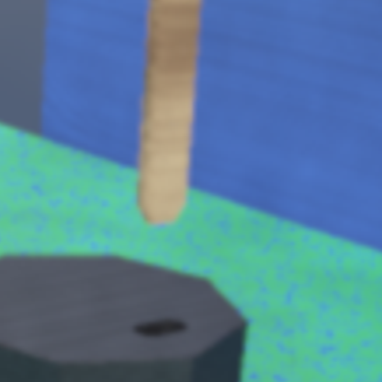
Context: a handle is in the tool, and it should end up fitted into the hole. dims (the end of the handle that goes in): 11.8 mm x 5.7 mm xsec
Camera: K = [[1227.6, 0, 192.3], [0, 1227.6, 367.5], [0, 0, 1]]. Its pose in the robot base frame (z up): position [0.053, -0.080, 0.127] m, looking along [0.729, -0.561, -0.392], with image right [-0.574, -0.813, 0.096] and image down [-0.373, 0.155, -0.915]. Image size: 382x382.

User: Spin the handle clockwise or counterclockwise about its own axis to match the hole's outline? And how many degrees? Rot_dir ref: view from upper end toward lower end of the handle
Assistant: Unclear from this view: probably between 16.0 deg clockwise and 14.0 deg counterclockwise. A closer look or another angle would help.
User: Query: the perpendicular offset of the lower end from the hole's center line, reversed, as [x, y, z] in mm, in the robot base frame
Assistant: [-1.7, -1.6, 0.0]
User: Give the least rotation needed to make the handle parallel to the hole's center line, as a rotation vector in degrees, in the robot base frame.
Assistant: [0, -2, 0]
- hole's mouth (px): (160, 327)
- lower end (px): (159, 221)
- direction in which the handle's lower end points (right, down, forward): [-0.08, 0.92, 0.37]
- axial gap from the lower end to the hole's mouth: 0.0242 m
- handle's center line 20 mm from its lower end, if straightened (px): (168, 128)
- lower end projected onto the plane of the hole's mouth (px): (150, 326)
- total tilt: 1.6 deg
